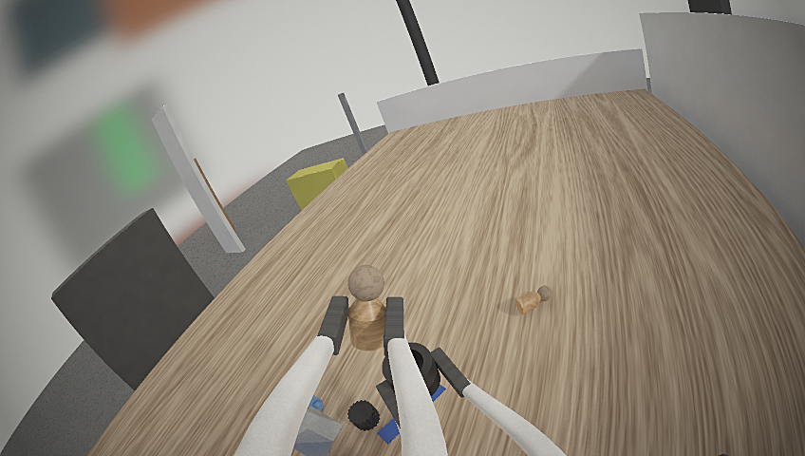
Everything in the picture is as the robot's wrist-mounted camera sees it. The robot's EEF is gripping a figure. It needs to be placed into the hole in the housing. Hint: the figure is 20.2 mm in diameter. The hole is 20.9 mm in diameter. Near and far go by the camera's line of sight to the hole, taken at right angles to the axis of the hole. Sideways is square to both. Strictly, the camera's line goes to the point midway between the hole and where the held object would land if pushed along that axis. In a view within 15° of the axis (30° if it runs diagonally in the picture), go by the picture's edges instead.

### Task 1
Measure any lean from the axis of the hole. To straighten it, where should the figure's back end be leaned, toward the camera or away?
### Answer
It should be leaned toward the camera.
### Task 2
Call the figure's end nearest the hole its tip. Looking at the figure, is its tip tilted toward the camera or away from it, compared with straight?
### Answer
toward
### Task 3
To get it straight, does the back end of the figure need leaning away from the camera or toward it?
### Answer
Toward the camera
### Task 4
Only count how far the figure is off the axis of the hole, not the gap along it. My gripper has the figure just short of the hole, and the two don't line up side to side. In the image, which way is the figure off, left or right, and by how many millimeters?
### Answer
Left, 11.4 mm
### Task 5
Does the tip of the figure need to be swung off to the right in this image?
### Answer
Yes.
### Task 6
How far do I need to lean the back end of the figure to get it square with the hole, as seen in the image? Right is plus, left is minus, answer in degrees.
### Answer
-22.6°
